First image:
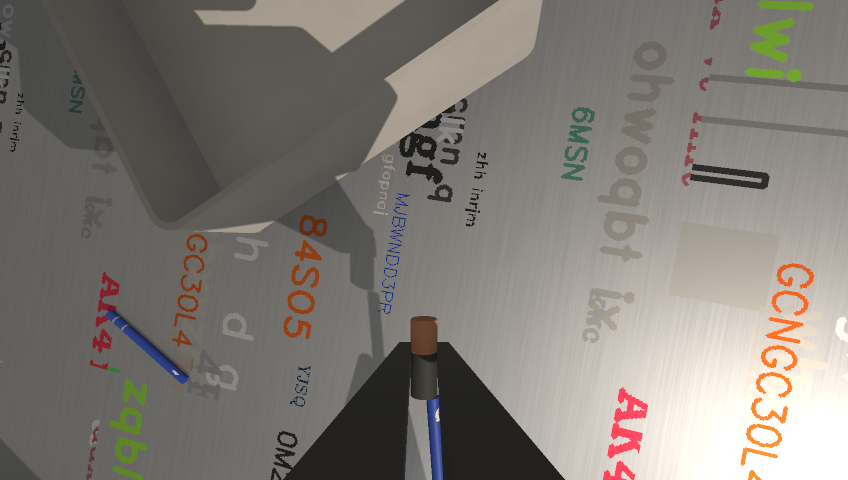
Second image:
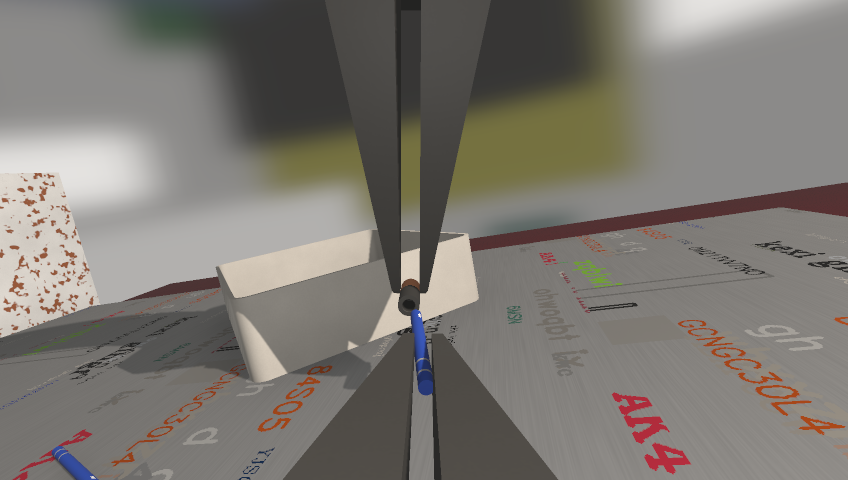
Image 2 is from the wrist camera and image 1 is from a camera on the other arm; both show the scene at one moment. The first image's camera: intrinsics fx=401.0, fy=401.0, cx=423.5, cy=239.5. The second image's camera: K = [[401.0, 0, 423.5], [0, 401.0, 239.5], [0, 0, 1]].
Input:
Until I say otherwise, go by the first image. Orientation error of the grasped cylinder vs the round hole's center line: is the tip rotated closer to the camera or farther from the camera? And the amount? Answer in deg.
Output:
0°
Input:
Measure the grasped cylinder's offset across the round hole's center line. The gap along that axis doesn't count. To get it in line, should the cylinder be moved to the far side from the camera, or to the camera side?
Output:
To the camera side, 3 mm.
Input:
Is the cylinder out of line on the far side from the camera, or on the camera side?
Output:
On the far side from the camera, 3 mm.
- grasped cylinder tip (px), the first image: (432, 396)
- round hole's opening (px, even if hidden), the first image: (423, 394)
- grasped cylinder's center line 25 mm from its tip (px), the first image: (438, 473)
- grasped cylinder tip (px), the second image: (415, 314)
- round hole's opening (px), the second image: (408, 305)
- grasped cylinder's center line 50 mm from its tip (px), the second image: (425, 382)
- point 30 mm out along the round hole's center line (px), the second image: (404, 337)
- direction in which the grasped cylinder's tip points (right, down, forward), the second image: [-0.07, -0.16, 0.98]
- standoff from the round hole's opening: 2 mm
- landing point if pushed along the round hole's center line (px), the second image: (415, 313)
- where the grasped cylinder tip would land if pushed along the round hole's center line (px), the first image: (432, 390)
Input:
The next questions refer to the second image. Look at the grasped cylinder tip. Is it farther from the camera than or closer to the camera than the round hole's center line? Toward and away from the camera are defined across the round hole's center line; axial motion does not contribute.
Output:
farther
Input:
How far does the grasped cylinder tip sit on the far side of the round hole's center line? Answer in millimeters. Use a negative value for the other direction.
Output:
3
